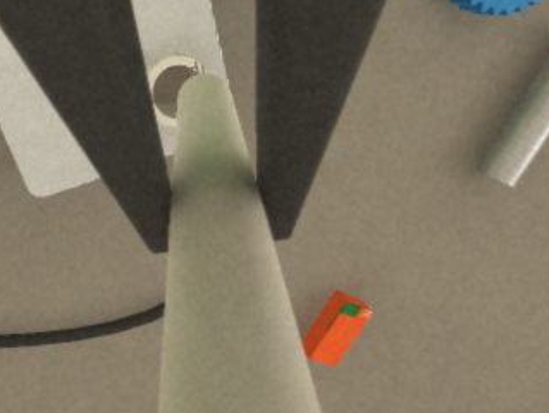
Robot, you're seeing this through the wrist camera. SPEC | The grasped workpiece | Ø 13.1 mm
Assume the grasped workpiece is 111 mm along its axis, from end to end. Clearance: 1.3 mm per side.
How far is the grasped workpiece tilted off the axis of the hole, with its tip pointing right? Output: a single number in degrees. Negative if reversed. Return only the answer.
13
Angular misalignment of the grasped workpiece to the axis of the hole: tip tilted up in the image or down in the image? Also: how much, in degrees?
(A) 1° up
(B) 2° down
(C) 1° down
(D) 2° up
D
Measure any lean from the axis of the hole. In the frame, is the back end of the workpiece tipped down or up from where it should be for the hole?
down
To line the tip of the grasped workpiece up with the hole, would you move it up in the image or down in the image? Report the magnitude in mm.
down, 4.7 mm
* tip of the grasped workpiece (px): [204, 101]
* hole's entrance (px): [178, 92]
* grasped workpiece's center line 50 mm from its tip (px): [213, 179]
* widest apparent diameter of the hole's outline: 54 px
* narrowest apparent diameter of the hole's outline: 51 px
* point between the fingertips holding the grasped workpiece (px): [217, 218]
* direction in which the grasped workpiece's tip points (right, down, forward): [0.01, -0.49, 0.87]
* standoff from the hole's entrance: 35.2 mm
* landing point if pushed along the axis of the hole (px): [175, 76]
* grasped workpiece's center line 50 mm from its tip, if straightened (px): [280, 166]
